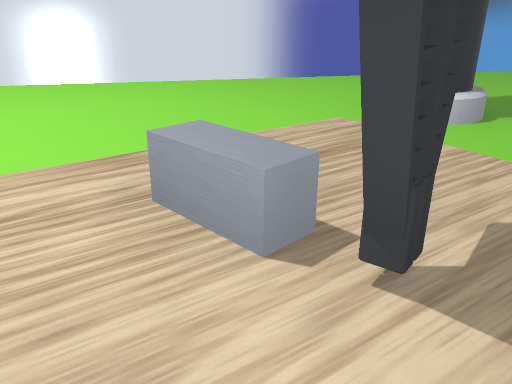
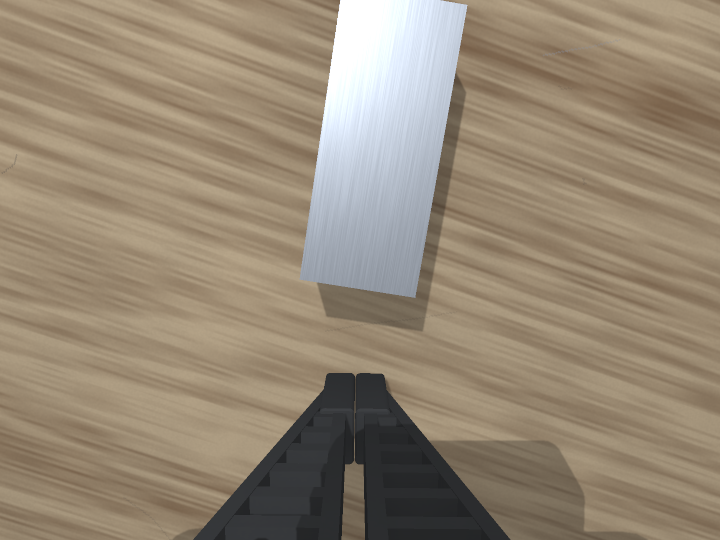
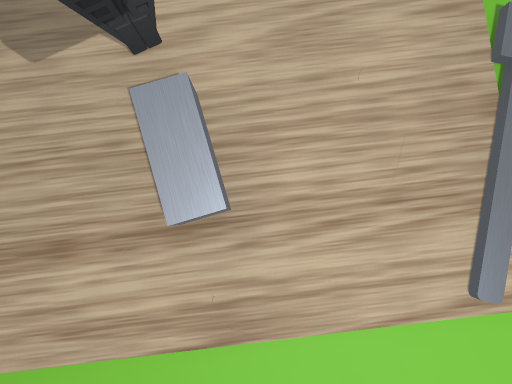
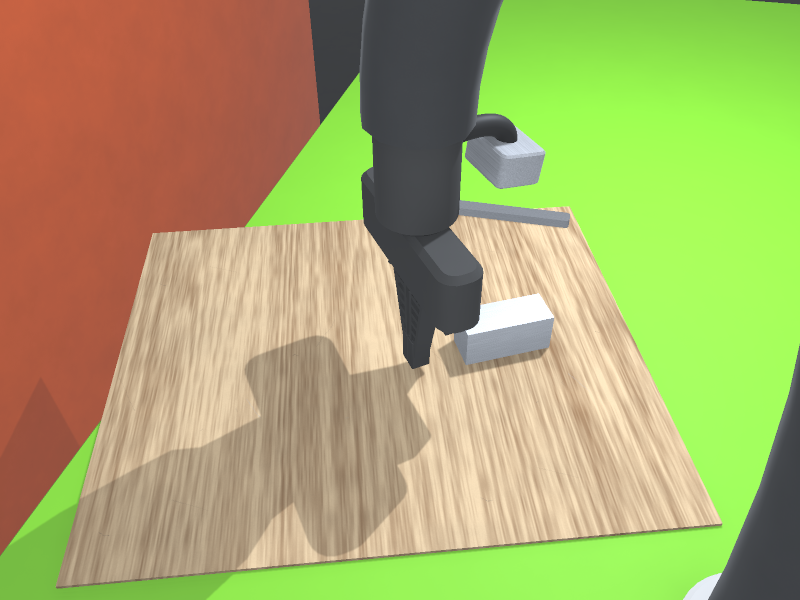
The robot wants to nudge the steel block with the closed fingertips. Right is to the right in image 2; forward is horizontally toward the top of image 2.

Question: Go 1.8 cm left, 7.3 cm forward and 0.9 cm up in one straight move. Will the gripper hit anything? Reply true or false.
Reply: true
